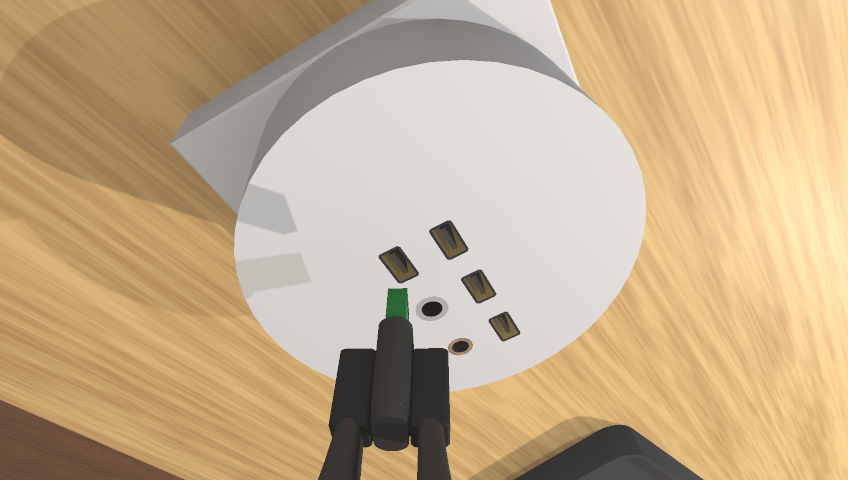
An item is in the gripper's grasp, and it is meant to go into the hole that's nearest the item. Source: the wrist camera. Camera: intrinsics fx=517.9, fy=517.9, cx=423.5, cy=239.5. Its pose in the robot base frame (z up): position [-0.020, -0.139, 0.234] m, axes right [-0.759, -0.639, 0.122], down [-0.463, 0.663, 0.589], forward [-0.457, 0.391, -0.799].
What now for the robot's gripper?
Tilt the item's tail end 8° right and 4° toward the camera, pivoting on its leading end. Turn it 26° counterclockwise, as seen from its tail end. Move the item 1.4 mm right and 3.5 mm away from the camera. Then guide it straight in.
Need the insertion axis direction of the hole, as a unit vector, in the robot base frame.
[0.00, 0.00, -1.00]
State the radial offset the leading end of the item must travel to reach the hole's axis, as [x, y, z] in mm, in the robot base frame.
[-3.4, 1.6, 0.0]
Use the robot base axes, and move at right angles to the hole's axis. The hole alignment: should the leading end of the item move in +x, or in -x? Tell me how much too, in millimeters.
-x, 3.4 mm
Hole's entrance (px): [399, 265]
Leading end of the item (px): [398, 302]
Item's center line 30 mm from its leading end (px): [392, 402]
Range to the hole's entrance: 15.6 cm
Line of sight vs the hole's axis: 39°
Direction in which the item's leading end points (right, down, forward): [0.01, -0.66, 0.75]
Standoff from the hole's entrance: 19.5 mm
